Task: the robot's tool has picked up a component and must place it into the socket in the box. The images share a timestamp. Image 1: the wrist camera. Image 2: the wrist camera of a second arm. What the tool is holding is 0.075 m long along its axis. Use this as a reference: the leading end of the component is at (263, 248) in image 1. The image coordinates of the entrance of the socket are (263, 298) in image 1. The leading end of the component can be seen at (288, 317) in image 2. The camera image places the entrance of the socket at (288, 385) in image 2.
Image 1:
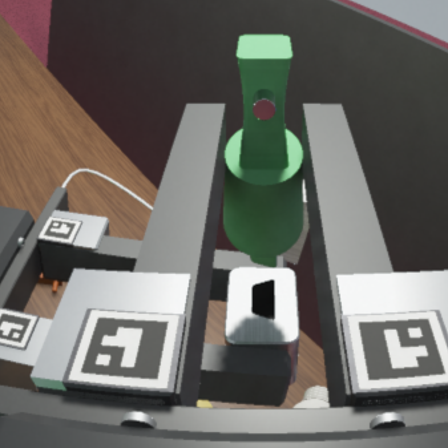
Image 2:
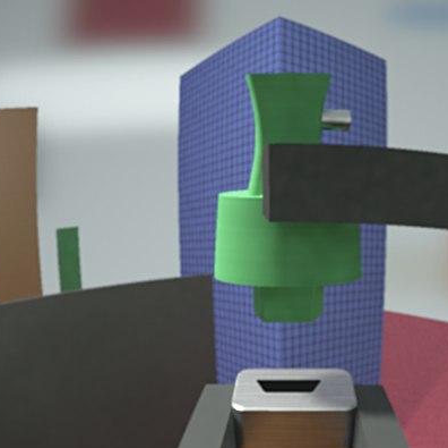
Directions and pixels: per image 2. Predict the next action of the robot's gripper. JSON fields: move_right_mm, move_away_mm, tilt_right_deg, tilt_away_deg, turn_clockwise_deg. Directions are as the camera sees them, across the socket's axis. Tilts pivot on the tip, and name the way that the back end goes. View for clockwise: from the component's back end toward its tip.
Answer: {"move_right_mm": 0.0, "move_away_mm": 0.0, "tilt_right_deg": 0, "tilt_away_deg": 0, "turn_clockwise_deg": 0}
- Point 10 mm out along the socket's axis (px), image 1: (263, 279)
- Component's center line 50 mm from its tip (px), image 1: (264, 122)
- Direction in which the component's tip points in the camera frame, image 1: [-0.01, 0.90, 0.44]
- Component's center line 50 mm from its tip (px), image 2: (288, 158)
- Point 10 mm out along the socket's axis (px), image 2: (288, 360)
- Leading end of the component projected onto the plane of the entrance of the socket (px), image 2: (288, 385)
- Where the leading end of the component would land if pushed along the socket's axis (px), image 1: (263, 298)
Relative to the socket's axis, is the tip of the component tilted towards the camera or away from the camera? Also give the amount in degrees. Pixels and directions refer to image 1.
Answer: 0 deg
